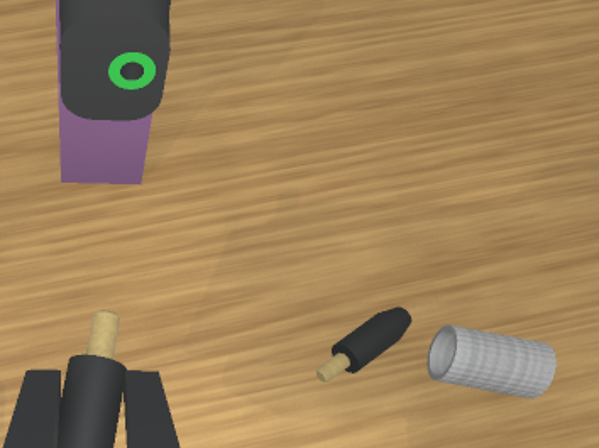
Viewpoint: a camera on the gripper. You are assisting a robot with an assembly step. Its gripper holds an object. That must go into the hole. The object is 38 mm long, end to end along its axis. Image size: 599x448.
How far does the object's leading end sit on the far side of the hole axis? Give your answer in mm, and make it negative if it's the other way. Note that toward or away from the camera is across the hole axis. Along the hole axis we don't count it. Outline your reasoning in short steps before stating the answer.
Leading end at [107, 313], hole at [132, 71]
Gap along the axis ≈ 67.1 mm
Pushed straight in, it lands at [107, 54]
Its miss has a component of 17.8 px nearer to the camera
Scale that way ≈ 3.33 px/mm
Offset = 17.8 / 3.33 = 5.3 mm
=> -5.3
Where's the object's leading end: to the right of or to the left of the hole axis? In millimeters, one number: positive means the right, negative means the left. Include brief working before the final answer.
Leading end at [107, 313], hole at [132, 71]
Gap along the axis ≈ 67.1 mm
Pushed straight in, it lands at [107, 54]
Its miss has a component of 24.2 px to the left
Scale that way ≈ 4.19 px/mm
Offset = 24.2 / 4.19 = 5.8 mm
=> -5.8
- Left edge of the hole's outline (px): [120, 71]
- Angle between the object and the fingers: 42°
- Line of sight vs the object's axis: 67°
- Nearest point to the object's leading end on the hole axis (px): [135, 324]
